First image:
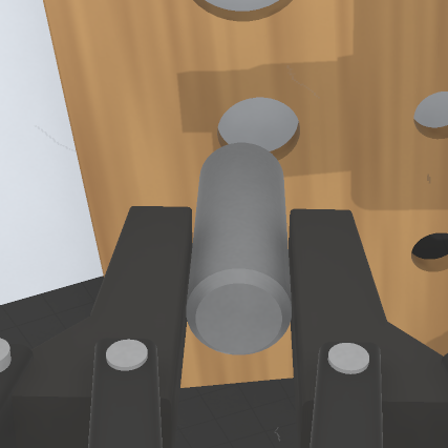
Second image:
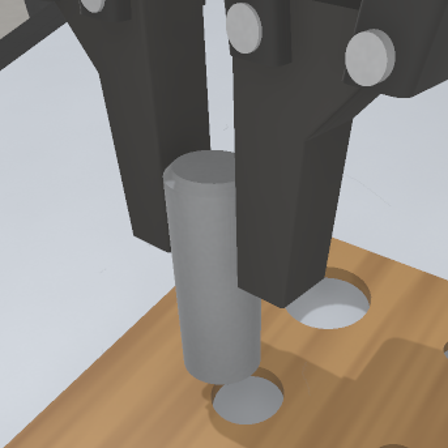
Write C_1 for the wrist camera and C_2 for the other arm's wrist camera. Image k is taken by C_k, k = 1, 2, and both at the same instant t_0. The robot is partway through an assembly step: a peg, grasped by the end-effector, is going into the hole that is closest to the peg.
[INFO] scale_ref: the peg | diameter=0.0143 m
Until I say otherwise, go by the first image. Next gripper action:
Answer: Swing the peg's back end 2° right and 9° to the far side, pivoting on its tip. Shift the peg 3.5 mm right and 2.0 mm to the near side. Then push it straight in.
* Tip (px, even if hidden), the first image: [241, 176]
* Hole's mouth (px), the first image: [258, 132]
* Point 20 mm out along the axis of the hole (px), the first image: [265, 204]
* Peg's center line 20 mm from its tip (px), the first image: [240, 242]
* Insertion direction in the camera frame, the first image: [-0.06, -0.53, 0.84]
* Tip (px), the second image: [222, 363]
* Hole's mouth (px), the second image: [247, 394]
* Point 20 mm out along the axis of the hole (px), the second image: [240, 326]
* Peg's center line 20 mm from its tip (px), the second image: [218, 274]
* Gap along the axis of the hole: 9.6 mm
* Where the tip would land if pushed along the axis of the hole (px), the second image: [227, 393]
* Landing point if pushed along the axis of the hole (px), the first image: [239, 142]
